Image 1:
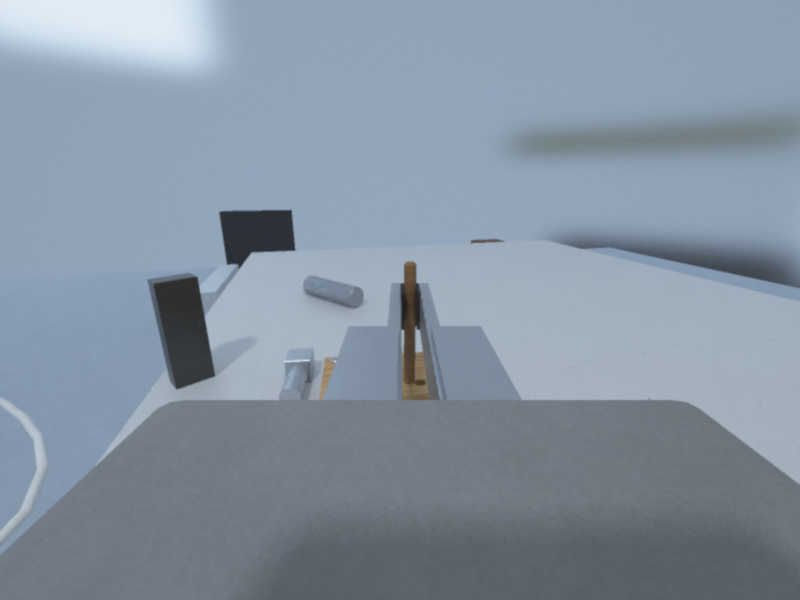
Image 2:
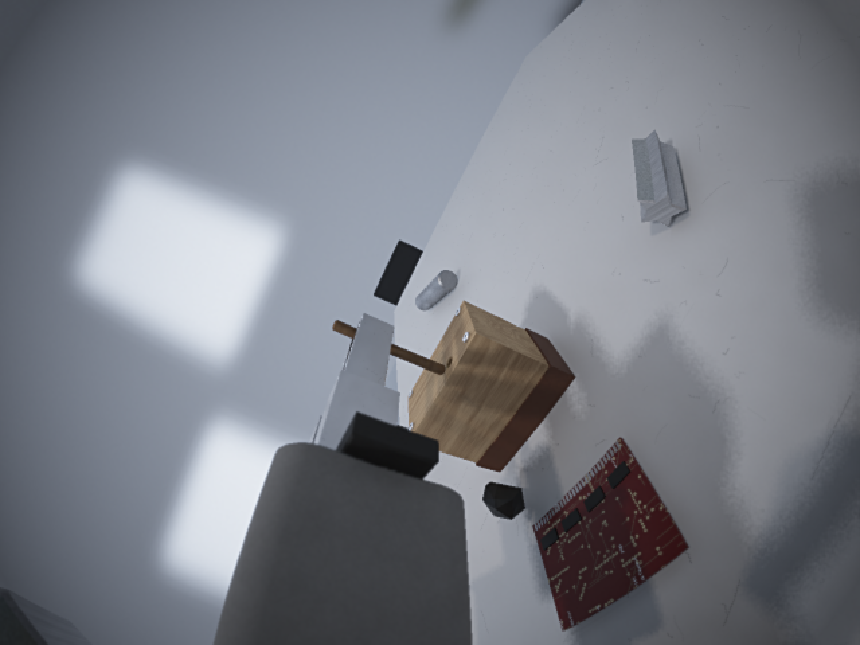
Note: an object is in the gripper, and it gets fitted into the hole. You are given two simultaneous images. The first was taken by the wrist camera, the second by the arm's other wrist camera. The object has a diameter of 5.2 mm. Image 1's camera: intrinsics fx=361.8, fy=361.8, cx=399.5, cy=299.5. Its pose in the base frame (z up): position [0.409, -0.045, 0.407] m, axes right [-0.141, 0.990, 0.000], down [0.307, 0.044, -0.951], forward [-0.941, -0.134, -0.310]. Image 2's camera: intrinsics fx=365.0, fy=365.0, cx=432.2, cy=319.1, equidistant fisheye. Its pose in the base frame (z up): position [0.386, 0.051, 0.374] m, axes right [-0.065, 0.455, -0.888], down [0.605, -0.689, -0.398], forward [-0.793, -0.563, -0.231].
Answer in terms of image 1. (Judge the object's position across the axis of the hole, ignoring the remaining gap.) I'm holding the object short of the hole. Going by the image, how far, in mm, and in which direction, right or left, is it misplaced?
5.1 mm, left

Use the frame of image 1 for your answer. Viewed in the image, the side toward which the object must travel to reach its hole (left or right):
Right
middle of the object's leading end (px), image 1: [409, 382]
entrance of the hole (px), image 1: [420, 381]
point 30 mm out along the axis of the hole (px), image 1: [421, 321]
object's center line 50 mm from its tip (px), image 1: [410, 277]
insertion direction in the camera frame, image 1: [0.00, 0.95, 0.31]
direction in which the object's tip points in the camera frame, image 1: [0.00, 0.95, 0.31]
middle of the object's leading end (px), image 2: [443, 370]
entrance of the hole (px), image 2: [449, 362]
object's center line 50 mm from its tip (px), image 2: [346, 330]
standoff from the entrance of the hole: 0.1 mm
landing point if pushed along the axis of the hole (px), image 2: [444, 370]
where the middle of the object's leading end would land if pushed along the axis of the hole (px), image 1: [409, 382]

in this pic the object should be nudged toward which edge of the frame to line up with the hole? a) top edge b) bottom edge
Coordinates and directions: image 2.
a

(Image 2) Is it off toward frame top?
No
